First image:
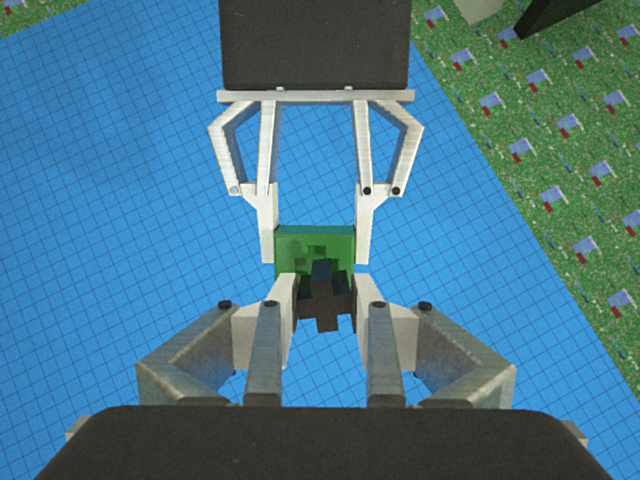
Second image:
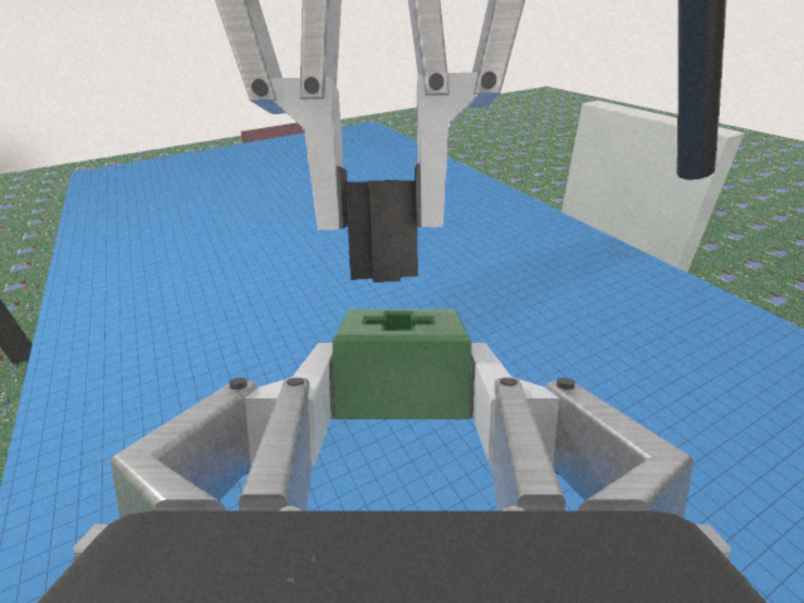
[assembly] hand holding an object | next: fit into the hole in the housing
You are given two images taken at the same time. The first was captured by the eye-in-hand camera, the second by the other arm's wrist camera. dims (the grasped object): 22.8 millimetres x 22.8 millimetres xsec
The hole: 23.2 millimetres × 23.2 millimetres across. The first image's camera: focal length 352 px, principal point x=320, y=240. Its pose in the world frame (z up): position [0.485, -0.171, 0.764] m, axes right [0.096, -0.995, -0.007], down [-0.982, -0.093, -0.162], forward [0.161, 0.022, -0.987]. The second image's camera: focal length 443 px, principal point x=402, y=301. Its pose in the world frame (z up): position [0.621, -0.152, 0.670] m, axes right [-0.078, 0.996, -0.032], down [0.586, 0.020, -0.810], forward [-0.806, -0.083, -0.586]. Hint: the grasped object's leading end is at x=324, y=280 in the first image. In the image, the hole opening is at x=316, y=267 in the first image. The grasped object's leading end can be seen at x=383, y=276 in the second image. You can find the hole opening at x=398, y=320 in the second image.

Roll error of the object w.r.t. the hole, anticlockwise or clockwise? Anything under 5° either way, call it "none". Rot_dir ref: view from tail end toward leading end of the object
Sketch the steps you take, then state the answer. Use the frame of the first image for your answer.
Across its leading end, its midline runs from x=302, y=283 to x=347, y=277
Matched to the hole, that would run from x=301, y=280 to x=347, y=280
So it's rolled about 8° anticlockwise
=> Anticlockwise
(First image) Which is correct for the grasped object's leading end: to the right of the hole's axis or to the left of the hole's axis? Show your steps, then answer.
Leading end at x=324, y=280, hole at x=316, y=267
Gap along the axis ≈ 15.3 mm
Pushed straight in, it lands at x=325, y=271
Its miss has a component of 9.9 px to the right
Scale that way ≈ 1.85 px/mm
Offset = 9.9 / 1.85 = 5.4 mm
=> Right
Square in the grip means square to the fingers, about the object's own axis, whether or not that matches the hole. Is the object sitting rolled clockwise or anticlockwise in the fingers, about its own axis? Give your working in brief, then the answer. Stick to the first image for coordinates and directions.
Across its leading end, its midline runs from x=302, y=283 to x=347, y=277
Square in the fingers, that would run from x=301, y=280 to x=347, y=280
So it's rolled about 8° anticlockwise
=> Anticlockwise
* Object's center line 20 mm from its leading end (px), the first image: x=324, y=296
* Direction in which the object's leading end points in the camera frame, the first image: [0.01, -0.23, 0.97]
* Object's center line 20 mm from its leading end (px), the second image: x=381, y=217
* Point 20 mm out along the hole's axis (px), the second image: x=398, y=263
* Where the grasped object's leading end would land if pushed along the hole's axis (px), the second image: x=384, y=318
